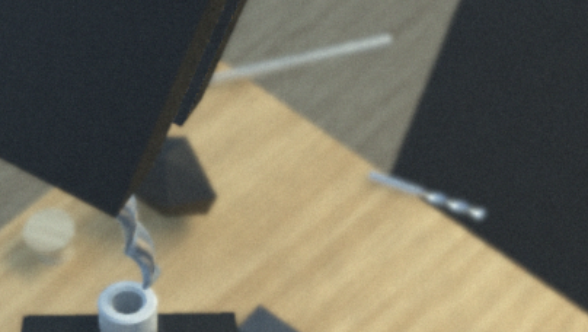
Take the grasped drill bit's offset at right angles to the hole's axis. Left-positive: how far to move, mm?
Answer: 3.6 mm
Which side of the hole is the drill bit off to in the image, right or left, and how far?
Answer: Right, 3.6 mm
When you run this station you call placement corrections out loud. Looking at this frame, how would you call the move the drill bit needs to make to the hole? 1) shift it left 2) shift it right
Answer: 1
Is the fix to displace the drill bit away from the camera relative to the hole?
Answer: No
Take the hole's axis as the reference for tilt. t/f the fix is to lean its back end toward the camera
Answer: false
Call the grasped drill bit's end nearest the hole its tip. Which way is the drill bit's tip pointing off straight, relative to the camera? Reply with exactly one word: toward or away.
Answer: away
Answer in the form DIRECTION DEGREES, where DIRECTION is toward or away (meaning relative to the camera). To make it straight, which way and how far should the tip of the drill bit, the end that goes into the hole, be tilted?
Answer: toward 17
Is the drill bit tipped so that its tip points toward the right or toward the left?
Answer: Its tip points toward the right.
